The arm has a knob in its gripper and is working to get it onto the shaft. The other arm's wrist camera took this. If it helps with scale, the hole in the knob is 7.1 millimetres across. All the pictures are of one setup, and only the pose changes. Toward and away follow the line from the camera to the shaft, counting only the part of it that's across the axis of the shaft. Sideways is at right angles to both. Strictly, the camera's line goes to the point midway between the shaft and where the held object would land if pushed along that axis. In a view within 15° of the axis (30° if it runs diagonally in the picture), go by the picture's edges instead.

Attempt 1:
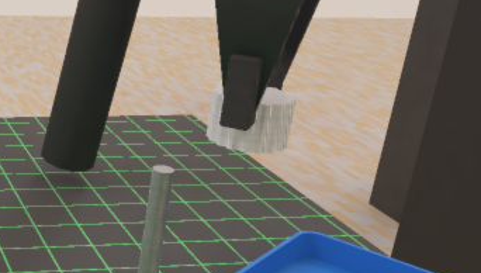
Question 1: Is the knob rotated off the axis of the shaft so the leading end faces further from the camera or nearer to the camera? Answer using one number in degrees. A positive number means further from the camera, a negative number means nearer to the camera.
0.0
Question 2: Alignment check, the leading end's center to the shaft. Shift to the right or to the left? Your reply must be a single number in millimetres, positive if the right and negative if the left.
-24

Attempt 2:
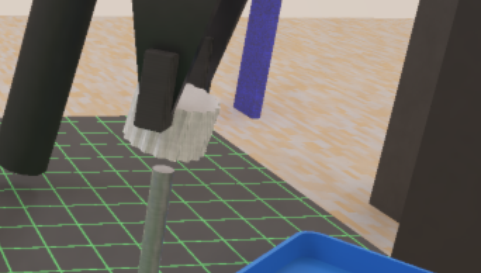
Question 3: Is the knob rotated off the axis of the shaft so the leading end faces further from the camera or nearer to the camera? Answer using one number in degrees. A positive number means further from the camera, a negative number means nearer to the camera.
4.2
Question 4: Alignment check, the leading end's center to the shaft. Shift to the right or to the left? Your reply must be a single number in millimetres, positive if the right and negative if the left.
1

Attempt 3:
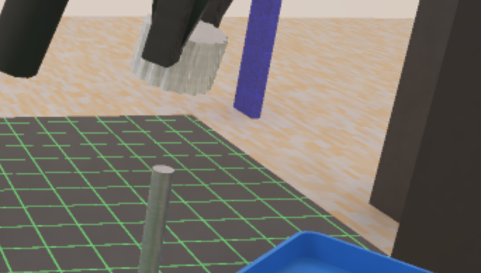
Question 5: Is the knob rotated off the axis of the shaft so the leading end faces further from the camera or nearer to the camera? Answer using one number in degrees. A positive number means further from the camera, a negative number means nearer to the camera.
5.6
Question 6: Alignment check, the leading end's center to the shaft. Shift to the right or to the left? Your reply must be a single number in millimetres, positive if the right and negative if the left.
2

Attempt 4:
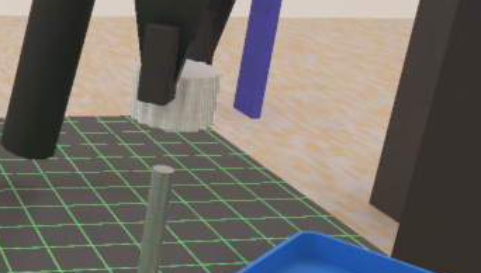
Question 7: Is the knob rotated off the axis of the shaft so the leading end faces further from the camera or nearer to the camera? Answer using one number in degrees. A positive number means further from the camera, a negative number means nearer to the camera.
0.0
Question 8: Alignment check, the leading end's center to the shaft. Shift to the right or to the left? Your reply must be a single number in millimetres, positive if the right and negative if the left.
0

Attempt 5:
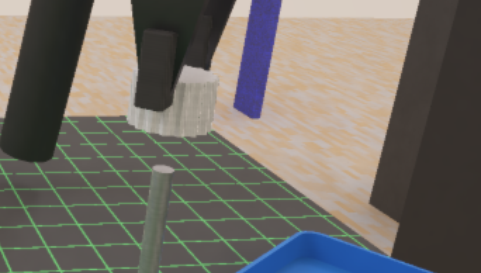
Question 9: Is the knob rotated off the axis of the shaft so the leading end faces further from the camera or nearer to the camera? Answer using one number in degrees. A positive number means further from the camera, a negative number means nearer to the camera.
-1.6
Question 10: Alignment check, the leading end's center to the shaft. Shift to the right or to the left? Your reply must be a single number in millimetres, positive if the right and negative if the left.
0

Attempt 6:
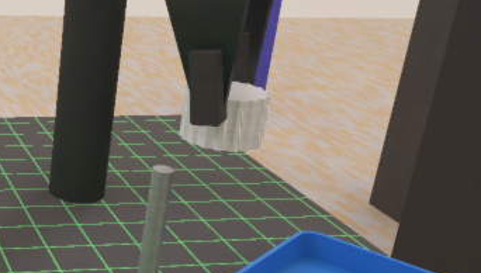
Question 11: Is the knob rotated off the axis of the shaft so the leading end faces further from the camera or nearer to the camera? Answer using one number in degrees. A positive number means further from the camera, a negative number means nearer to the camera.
-0.6
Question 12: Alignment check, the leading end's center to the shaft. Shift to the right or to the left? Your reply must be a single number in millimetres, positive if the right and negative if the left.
-16

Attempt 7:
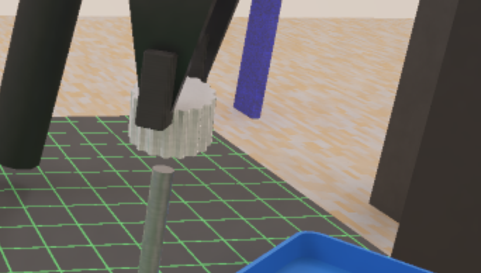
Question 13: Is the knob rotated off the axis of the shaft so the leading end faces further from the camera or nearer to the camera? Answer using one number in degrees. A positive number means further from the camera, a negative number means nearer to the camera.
11.2
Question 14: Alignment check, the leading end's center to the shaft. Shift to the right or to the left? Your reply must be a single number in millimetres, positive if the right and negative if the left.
0

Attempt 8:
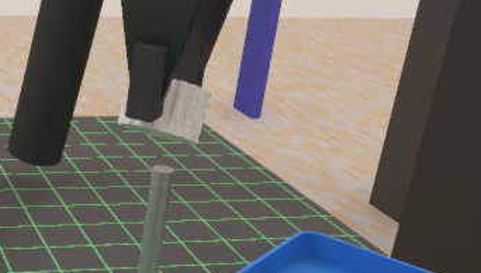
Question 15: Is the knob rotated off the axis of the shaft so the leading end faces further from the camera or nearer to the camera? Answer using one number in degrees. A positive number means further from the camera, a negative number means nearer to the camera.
-23.4
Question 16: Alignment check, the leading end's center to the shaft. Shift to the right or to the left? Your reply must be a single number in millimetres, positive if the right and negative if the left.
4
